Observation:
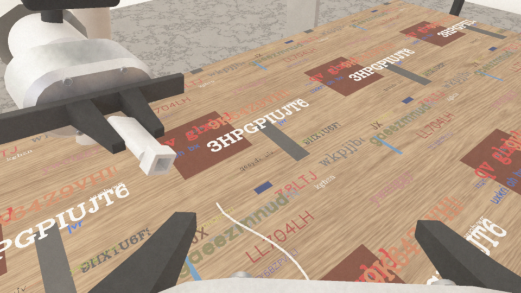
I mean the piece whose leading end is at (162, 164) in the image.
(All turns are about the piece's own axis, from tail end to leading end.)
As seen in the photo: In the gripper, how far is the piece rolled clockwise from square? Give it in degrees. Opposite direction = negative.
24.8

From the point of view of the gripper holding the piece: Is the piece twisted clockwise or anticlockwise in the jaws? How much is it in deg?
Anticlockwise, 24.8°

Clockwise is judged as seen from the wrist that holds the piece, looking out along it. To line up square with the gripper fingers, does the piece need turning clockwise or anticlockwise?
Clockwise

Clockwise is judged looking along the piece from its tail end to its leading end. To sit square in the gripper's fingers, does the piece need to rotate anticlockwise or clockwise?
Clockwise
